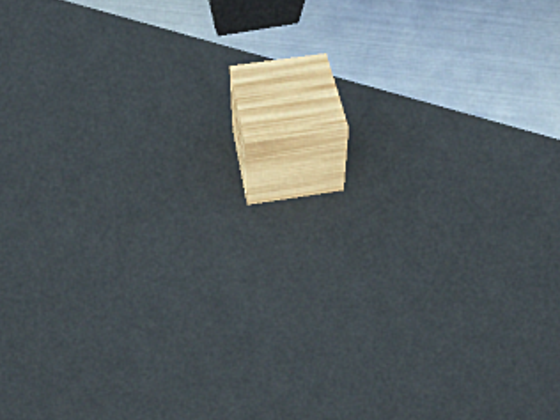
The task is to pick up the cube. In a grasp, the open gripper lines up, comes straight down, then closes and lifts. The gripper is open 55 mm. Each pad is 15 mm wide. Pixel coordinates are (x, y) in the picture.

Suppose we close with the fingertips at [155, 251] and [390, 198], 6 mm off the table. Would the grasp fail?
Yes.
